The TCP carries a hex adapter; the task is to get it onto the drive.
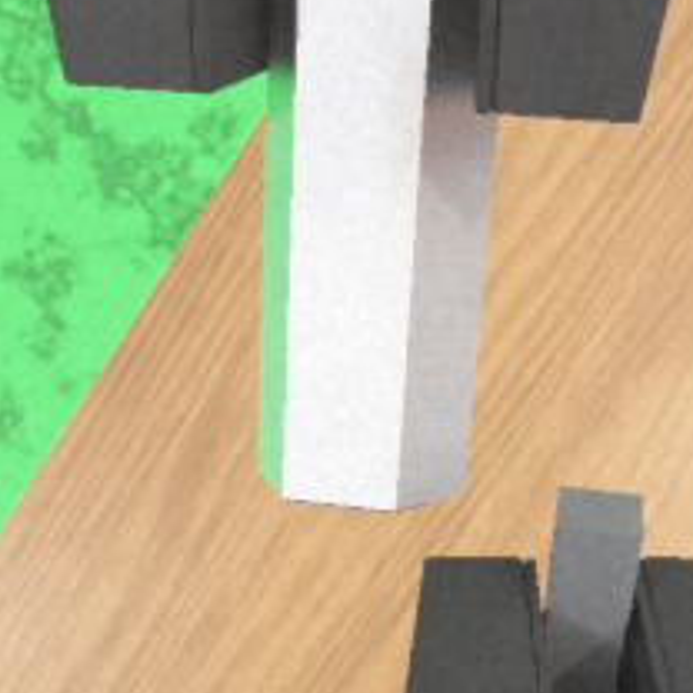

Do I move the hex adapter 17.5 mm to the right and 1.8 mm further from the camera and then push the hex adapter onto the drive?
Not yet. Tilt the hex adapter's back end 13.9° nearer to the camera, pivoting on its leading end. Roll it 29.9° anticlockwise, as seen from its back end. Then make that move, and slide it straight on.
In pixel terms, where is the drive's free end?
(599, 510)
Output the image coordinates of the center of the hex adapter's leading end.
(359, 484)
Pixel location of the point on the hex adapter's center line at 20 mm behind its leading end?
(376, 189)
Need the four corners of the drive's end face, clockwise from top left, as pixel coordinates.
(559, 485), (643, 495), (644, 537), (554, 527)
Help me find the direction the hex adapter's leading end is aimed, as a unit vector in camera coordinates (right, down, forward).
[-0.08, 0.94, 0.32]
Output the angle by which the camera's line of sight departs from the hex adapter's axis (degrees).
75.2
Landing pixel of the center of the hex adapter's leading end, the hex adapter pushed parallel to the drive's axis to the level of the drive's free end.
(359, 505)
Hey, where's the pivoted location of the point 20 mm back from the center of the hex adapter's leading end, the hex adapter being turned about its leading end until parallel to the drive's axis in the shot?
(360, 197)
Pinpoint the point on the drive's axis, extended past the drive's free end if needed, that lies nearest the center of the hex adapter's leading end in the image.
(602, 490)
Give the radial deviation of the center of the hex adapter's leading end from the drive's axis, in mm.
17.6
